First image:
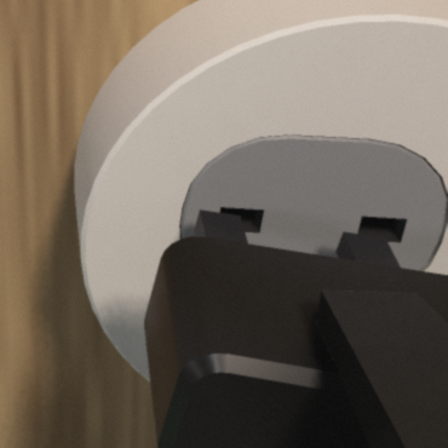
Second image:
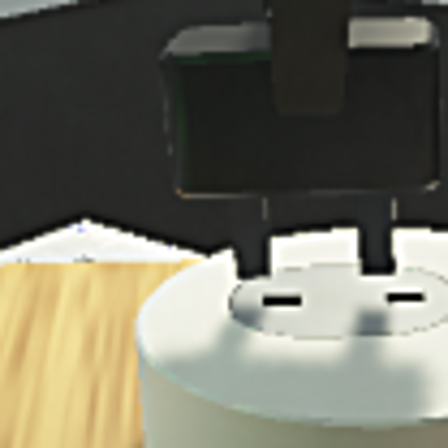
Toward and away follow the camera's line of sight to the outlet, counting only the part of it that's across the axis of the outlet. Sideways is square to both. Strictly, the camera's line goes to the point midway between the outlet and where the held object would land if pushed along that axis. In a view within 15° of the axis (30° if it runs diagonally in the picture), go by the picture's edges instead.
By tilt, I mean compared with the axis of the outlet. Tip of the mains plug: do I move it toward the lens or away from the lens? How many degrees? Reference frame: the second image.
Toward the lens, 2°
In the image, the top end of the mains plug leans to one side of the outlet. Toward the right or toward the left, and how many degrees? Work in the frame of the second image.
Toward the left, 2°
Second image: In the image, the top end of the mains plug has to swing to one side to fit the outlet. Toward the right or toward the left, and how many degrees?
Toward the right, 2°
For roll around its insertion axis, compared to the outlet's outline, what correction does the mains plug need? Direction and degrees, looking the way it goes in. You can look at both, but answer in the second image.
Counterclockwise 5°
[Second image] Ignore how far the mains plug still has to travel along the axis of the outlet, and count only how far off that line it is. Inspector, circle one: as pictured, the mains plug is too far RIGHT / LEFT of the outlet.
Left
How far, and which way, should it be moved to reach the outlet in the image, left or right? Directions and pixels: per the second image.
5 mm right
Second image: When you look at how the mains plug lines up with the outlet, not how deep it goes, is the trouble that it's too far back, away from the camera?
Yes
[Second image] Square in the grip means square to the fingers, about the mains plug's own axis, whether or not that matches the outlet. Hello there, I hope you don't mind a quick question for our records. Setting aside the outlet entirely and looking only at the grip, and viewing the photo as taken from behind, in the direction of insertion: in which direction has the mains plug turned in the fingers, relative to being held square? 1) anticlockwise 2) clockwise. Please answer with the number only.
2
